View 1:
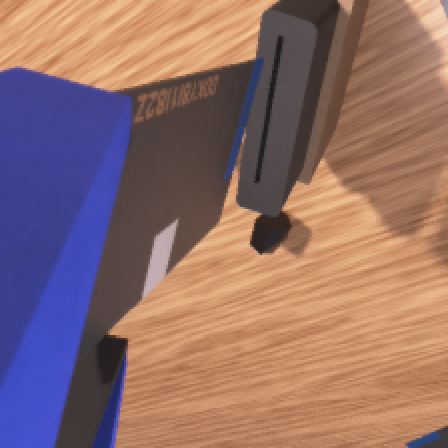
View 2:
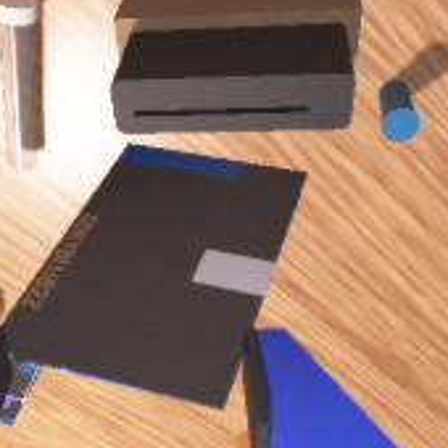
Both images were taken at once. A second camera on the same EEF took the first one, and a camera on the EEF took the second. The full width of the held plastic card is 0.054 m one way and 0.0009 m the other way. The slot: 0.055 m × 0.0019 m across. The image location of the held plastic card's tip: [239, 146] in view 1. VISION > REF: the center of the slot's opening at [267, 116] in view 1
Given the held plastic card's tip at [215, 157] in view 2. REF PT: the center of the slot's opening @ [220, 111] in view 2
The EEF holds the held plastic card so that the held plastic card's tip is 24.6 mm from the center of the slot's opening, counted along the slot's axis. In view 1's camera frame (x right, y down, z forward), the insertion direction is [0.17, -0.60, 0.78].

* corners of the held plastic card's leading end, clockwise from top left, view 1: [260, 62], [263, 63], [220, 218], [217, 217]
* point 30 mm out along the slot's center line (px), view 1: [237, 155]
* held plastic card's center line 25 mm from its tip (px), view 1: [208, 166]
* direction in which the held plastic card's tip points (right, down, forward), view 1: [0.13, -0.42, 0.90]
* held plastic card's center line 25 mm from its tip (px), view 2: [189, 208]
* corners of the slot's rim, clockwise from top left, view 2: [135, 111], [308, 106], [308, 112], [136, 116]
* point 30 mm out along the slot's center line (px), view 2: [213, 163]
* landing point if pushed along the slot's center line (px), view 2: [221, 116]
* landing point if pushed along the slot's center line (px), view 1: [263, 115]
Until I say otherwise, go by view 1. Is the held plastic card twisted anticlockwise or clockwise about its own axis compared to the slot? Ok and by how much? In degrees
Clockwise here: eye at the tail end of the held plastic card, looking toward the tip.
4° clockwise
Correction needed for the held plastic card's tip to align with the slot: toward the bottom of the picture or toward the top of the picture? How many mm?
0.3 mm down
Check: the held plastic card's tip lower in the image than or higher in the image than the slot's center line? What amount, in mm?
0.3 mm higher
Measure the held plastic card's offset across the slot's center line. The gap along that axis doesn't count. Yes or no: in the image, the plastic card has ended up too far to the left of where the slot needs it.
Yes
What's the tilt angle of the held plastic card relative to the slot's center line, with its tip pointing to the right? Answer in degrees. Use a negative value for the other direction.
-2
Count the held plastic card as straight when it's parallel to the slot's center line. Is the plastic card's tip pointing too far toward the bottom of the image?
Yes
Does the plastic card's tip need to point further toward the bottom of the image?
No
